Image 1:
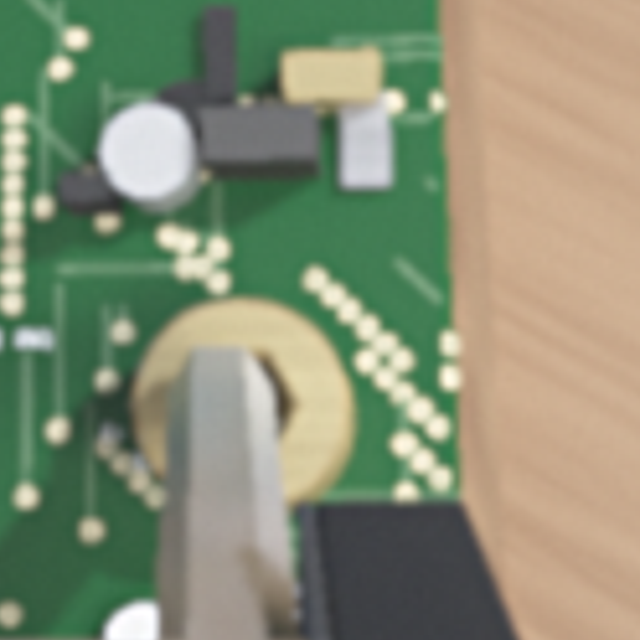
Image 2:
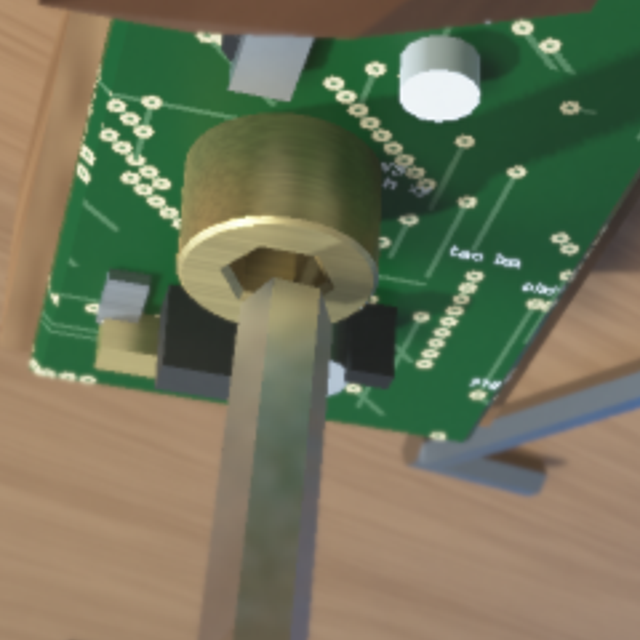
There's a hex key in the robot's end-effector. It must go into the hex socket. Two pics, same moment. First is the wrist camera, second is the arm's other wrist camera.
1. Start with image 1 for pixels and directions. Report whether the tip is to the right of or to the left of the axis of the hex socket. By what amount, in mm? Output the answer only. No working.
Left, 1 mm
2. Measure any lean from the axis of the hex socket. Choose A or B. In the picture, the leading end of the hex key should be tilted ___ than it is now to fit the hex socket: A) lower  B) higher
A
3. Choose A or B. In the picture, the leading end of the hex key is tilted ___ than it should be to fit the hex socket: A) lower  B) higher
B
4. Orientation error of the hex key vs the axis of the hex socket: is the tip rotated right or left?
Left
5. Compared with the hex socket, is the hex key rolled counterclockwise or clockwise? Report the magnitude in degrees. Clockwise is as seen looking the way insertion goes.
0°
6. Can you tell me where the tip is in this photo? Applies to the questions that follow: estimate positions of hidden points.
(219, 387)
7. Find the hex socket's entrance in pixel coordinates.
(238, 404)
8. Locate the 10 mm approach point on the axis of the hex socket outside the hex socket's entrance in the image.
(224, 389)
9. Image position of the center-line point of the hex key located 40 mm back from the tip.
(224, 567)
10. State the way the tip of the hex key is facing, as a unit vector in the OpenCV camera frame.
[0.08, -0.10, 0.99]
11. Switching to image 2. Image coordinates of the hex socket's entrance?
(277, 279)
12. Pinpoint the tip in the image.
(287, 312)
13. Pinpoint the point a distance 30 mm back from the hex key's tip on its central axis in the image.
(261, 563)
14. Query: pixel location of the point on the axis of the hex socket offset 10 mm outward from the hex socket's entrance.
(271, 387)
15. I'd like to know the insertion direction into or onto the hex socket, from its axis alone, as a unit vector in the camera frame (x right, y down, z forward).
[0.03, -0.92, 0.40]
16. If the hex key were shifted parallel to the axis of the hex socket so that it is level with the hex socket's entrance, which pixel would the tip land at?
(288, 288)
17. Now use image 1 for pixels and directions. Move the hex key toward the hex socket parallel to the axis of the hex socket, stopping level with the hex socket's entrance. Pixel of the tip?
(222, 390)
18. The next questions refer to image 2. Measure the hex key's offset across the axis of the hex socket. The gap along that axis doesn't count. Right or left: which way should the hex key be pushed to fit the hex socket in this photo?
It should be pushed to the left.
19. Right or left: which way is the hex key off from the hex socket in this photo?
It's off to the right.
